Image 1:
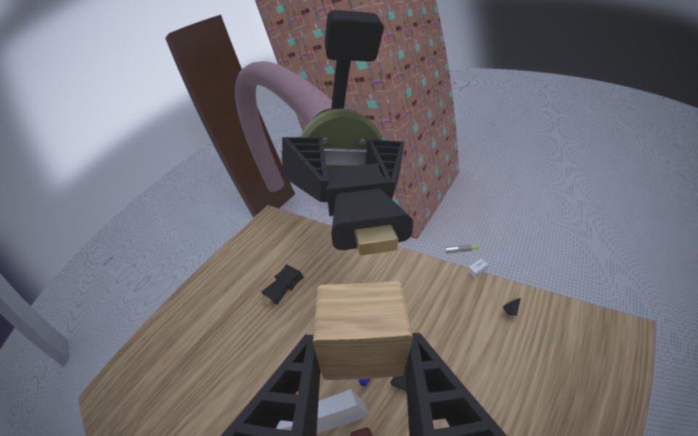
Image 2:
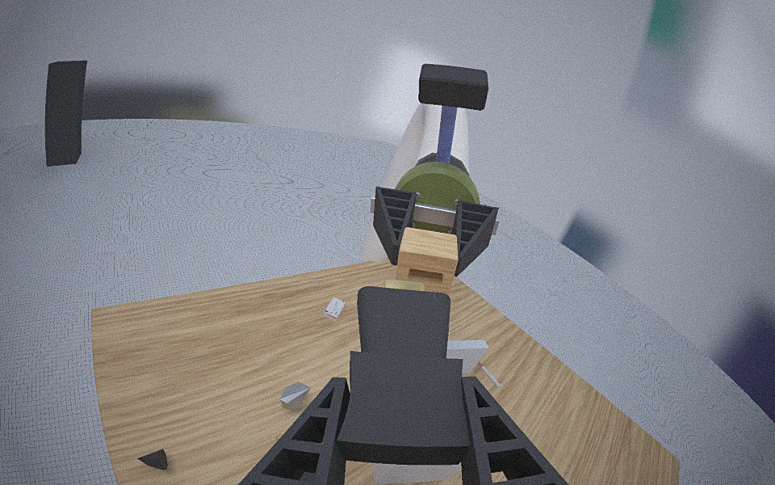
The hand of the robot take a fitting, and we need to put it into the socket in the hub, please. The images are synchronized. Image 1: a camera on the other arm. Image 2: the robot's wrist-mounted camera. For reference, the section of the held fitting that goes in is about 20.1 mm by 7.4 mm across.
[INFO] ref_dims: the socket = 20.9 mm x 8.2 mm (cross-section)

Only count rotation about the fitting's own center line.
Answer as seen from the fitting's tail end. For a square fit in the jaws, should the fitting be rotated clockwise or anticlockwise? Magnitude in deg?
Anticlockwise, 8°

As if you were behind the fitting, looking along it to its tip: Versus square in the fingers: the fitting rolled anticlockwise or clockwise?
Clockwise

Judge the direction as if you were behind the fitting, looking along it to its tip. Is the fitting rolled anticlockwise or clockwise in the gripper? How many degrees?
Clockwise, 8°

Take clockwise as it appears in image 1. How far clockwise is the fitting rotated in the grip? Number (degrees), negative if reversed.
-8
